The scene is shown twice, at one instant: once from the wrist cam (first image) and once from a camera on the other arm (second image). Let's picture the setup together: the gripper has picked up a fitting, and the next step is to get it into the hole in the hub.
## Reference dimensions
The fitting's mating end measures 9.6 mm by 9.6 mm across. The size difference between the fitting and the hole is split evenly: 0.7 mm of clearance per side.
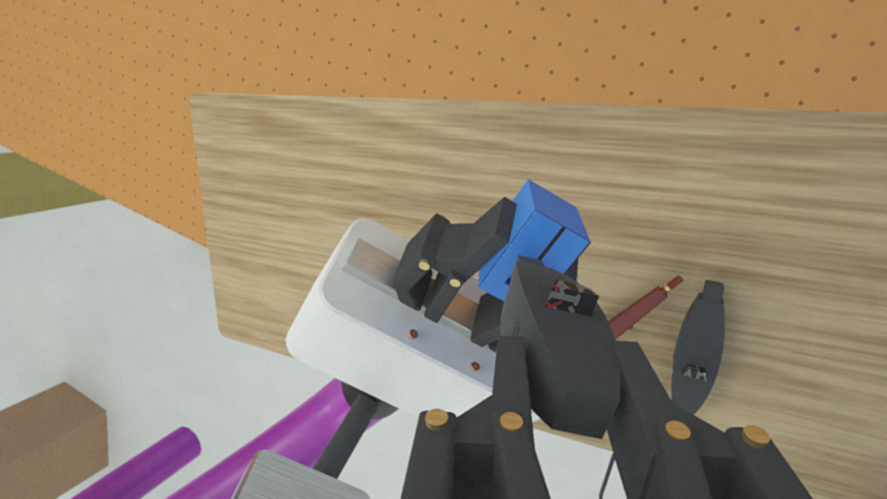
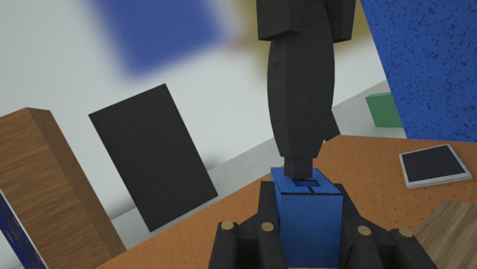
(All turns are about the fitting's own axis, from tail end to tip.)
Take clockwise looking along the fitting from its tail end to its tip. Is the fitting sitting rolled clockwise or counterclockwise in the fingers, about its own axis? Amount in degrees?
clockwise, 13°
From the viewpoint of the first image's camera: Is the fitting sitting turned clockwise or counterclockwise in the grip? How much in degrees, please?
clockwise, 13°
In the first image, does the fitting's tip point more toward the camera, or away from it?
away
